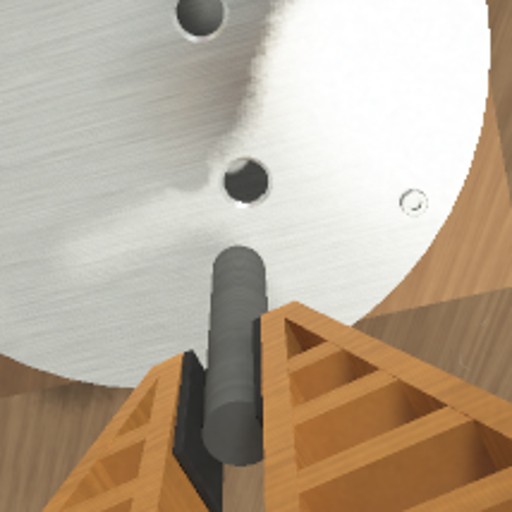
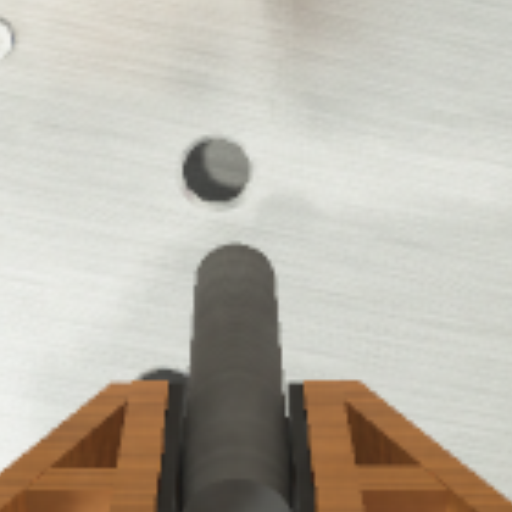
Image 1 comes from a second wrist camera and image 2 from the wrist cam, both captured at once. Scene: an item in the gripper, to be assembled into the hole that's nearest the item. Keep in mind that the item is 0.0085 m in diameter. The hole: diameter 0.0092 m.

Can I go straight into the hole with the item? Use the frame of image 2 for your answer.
No. Shift the item 1 mm left and 2 mm away from the camera. Then guide it straight in.
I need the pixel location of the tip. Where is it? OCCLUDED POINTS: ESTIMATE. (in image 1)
[238, 270]
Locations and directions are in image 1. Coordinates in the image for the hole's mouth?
[245, 183]
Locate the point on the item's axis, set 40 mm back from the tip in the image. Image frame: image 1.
[239, 397]
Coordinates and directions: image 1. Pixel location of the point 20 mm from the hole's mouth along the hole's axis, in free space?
[243, 215]
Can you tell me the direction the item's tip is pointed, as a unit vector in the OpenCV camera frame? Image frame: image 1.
[0.01, -0.35, 0.94]
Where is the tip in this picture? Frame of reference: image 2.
[235, 281]
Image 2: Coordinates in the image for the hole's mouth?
[217, 173]
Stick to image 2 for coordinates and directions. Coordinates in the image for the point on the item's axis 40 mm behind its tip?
[236, 474]
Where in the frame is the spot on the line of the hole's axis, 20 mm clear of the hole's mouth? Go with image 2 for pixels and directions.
[220, 226]
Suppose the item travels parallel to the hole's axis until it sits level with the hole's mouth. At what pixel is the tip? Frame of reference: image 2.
[224, 160]
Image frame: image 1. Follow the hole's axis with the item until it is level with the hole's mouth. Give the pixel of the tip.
[245, 193]
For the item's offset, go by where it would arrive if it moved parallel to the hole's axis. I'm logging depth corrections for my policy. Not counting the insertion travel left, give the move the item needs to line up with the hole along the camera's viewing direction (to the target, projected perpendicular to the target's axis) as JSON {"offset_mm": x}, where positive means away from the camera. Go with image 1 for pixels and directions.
{"offset_mm": -2}
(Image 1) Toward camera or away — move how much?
2 mm toward the camera.
